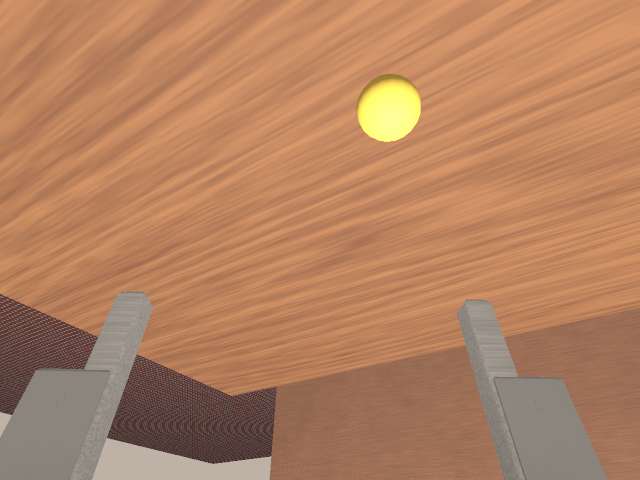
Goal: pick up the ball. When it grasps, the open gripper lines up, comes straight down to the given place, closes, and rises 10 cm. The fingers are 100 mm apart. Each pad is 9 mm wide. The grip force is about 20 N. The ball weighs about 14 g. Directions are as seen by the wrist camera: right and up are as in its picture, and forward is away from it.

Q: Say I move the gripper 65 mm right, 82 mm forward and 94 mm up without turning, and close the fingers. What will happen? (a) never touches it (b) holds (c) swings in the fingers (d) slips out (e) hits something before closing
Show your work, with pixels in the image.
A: Open fingertips: (339, 102) and (517, 109)
Their height above the table: 18 mm
Way in: clear.
The fingers overlap it by 17 mm from their tips.
Width at the pads: 34 mm
Once gripped, the pads press on it about 10° from head-on.
Weight: about 14 g
Center of mass: (388, 108), 3 mm horizontally from the middle of where it's gripped
The pads can hold that.
Answer: b
